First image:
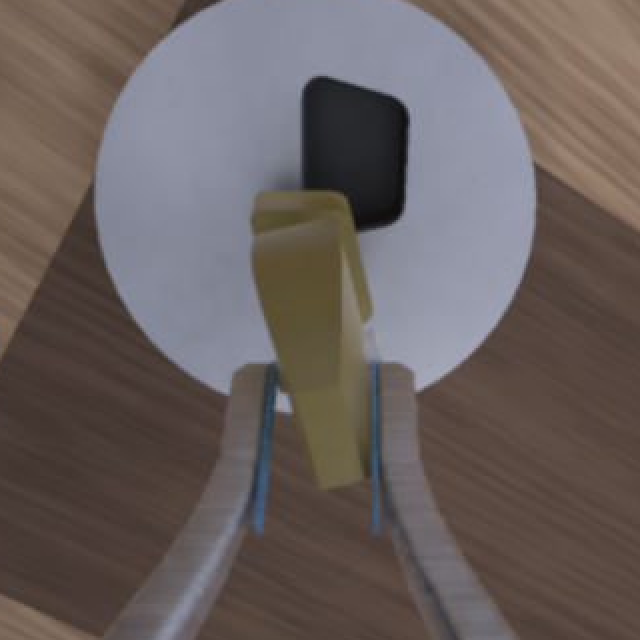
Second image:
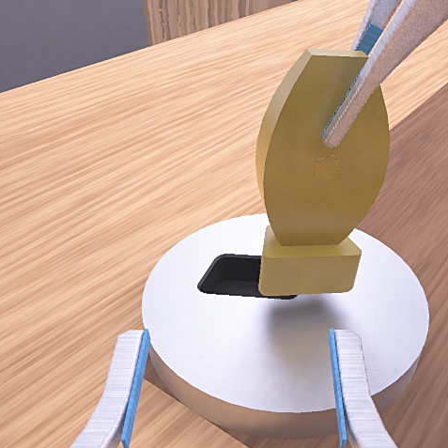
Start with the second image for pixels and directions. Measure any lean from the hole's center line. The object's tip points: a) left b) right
a
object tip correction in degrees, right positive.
3.4
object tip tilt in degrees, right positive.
-3.4
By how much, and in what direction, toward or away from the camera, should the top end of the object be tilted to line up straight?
3.8° toward the camera
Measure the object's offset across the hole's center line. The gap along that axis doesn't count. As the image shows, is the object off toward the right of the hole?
Yes
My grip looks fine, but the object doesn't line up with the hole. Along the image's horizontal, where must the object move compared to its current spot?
To the left of it.
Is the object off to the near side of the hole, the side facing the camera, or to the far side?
near
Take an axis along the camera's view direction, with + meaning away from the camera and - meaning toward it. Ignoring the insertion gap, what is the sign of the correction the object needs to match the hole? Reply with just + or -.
+
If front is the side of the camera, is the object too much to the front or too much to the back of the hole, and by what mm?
Too much to the front, 10 mm.
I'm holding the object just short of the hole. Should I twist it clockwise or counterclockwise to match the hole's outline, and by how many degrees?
Clockwise, 14.3 degrees.
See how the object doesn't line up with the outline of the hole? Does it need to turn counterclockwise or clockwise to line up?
clockwise
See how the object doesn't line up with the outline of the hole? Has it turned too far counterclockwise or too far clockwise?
counterclockwise
